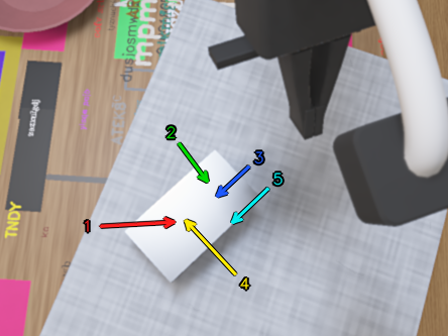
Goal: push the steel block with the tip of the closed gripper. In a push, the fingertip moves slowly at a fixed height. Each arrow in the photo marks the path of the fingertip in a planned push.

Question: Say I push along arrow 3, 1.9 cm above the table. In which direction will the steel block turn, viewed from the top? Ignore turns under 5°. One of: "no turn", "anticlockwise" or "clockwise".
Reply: no turn
